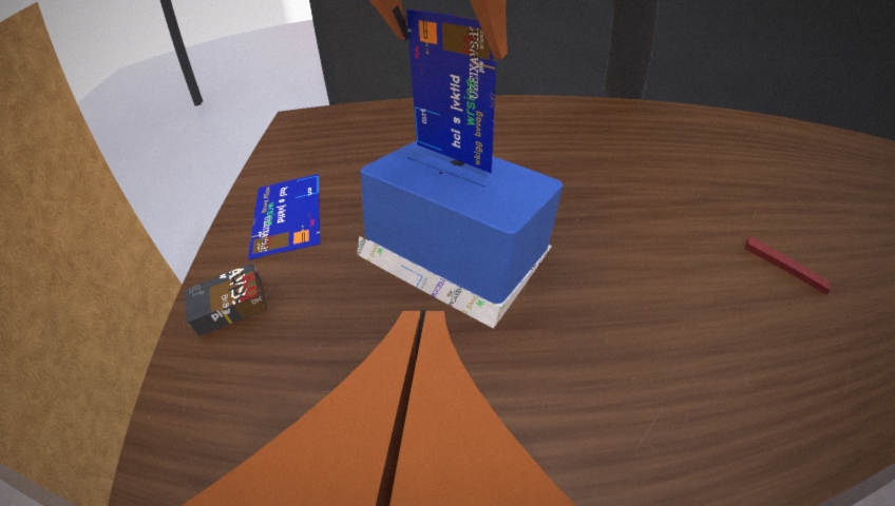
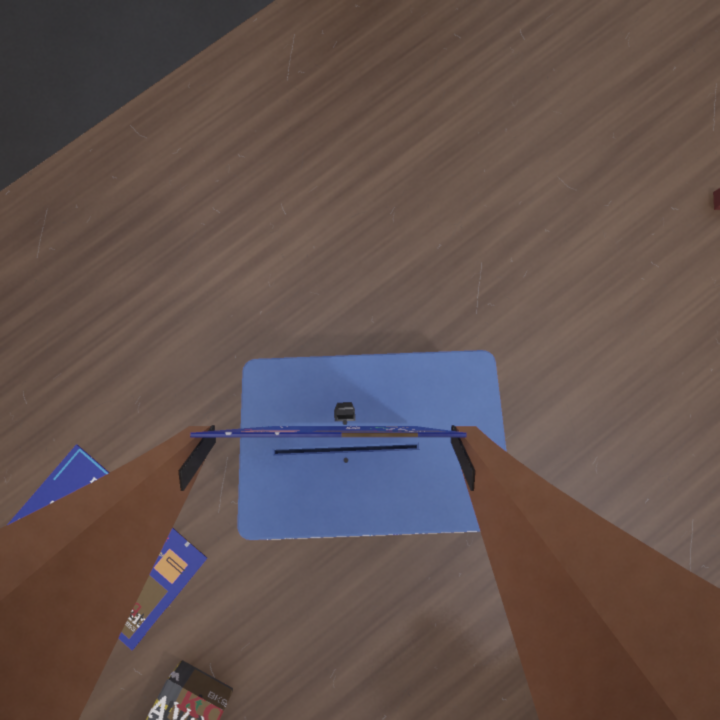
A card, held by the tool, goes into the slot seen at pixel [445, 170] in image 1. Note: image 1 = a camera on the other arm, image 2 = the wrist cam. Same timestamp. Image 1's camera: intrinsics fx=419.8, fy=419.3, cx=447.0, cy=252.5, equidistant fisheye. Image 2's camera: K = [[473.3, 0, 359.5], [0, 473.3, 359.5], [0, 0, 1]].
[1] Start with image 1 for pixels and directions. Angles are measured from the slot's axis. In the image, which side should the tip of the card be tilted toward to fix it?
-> Left
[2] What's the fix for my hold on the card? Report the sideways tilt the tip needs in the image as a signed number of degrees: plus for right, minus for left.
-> -5°
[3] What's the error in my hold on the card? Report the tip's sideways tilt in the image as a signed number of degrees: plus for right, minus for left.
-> 5°
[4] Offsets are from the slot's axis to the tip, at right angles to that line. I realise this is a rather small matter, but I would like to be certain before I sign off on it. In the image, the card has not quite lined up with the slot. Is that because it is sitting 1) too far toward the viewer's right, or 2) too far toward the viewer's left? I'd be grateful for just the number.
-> 1
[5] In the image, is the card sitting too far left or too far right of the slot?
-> Right
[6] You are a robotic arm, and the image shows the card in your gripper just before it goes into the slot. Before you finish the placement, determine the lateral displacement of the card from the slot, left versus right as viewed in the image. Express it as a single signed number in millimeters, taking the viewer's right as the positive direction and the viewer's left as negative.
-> +3.8 mm
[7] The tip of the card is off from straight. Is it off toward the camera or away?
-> away
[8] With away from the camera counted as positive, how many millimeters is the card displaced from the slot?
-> 6.6 mm
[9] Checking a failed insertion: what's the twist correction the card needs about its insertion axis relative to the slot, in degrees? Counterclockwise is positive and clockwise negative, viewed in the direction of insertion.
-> 2°
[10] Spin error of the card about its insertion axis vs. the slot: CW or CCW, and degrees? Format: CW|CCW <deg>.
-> CW 2
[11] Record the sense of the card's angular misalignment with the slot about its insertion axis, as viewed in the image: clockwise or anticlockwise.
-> clockwise
